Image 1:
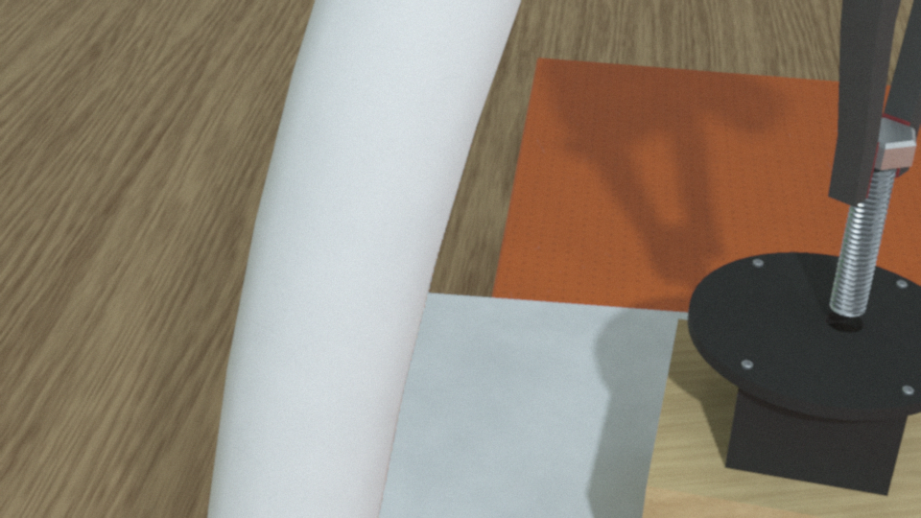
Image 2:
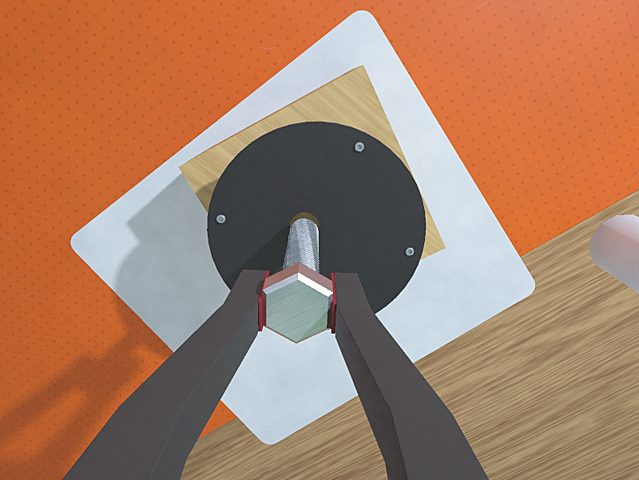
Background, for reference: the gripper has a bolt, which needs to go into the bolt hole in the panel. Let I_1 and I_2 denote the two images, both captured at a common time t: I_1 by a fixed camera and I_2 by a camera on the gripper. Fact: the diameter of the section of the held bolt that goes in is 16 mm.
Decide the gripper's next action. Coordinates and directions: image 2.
It's lined up and straight, so push it straight in.
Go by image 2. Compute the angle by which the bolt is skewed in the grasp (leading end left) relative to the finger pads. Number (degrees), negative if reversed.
0
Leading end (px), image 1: x=847, y=307
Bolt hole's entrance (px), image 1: x=844, y=321
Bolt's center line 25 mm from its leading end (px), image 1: x=857, y=260
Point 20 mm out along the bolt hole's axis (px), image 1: x=852, y=284
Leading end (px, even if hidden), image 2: x=304, y=231
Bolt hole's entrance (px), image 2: x=304, y=226
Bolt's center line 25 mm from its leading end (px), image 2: x=302, y=247
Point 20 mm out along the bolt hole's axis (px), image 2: x=303, y=238
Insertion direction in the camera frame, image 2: [-0.01, -0.34, 0.94]
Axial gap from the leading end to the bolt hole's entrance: 7.5 mm
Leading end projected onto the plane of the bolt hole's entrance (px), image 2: x=304, y=227
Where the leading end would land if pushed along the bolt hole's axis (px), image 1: x=844, y=321
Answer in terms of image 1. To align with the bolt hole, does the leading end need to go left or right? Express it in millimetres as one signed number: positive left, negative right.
-0.2
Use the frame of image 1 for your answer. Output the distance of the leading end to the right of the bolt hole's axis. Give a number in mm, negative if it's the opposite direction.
-0.2
